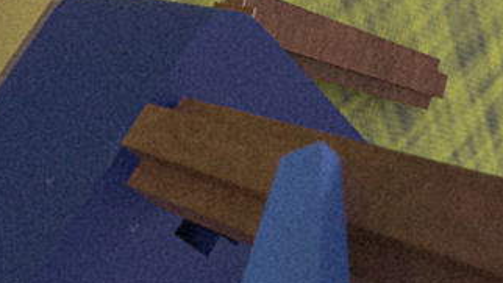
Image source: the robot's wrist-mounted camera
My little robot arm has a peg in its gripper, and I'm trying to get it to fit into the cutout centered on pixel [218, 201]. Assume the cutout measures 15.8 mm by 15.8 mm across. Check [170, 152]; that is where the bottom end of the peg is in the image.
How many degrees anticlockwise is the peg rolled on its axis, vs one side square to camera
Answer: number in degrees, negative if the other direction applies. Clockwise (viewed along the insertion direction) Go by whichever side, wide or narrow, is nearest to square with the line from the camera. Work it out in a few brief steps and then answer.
Across its leading end, its midline runs from [142, 195] to [197, 109]
Square to the camera, that would run from [154, 201] to [186, 102]
So it's rolled about 17° clockwise
So: -17
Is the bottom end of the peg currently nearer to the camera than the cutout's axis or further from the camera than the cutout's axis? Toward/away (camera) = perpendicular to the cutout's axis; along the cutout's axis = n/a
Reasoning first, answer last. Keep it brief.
Leading end at [170, 152], cutout at [218, 201]
Gap along the axis ≈ 0.5 mm
Pushed straight in, it lands at [168, 151]
Its miss has a component of 63.8 px nearer to the camera
Scale that way ≈ 5.51 px/mm
Offset = 63.8 / 5.51 = 11.6 mm
So: nearer
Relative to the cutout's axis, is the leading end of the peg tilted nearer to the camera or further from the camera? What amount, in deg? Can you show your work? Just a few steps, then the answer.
Leading end at [170, 152]
50 mm back along its center line: [436, 240]
If it were straight, that would be at [448, 244]
The difference has a component of 11.6 px nearer to the camera
At about 5.53 px/mm, that's 11.6 / 5.53 = 2.1 mm
Its rear end leans asin(2.1 / 50) = 2° that way, so its leading end points further from the camera
So: further, 2°
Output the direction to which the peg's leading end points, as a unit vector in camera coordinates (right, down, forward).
[-0.71, -0.25, 0.65]
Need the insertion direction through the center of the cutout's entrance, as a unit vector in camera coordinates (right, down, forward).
[-0.74, -0.26, 0.62]
